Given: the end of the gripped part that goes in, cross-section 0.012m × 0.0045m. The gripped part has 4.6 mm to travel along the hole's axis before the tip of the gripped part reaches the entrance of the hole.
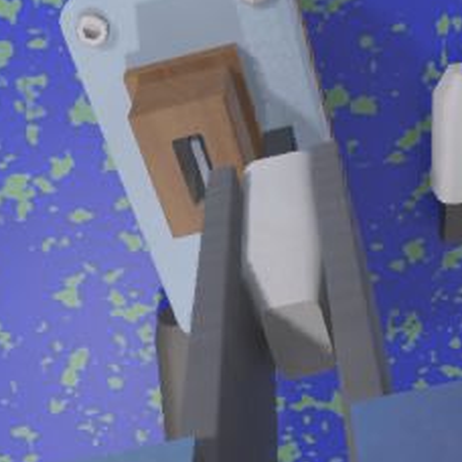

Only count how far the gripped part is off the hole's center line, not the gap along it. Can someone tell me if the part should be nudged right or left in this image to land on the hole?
It should be nudged left.
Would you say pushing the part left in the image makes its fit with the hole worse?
No
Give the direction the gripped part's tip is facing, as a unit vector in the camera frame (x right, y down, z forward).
[-0.03, -0.45, 0.89]
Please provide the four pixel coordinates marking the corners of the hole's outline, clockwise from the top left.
(170, 140), (201, 132), (223, 199), (194, 207)
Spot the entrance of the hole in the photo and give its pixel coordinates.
(197, 170)
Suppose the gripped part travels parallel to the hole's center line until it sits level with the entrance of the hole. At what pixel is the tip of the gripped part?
(285, 148)
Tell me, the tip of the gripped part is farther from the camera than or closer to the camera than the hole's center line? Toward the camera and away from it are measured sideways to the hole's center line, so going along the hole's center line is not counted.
Closer
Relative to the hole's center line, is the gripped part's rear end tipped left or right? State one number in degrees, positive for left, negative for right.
0
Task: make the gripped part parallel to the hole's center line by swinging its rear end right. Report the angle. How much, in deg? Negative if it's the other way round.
0
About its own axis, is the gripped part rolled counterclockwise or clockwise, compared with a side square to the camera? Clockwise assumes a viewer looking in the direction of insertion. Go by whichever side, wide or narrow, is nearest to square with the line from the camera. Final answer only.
Counterclockwise
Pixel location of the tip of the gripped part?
(286, 162)
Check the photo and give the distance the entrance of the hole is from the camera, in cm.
13.0 cm
